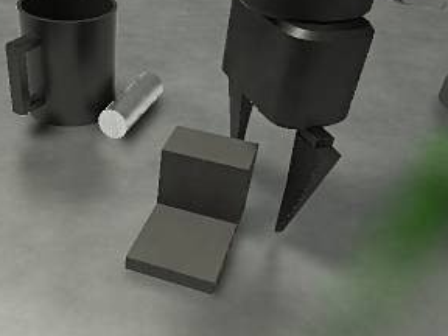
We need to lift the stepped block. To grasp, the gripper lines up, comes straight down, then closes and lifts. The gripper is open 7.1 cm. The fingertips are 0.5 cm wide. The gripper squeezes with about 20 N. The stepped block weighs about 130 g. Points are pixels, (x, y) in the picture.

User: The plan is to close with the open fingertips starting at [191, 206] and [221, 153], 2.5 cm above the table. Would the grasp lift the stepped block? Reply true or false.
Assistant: true
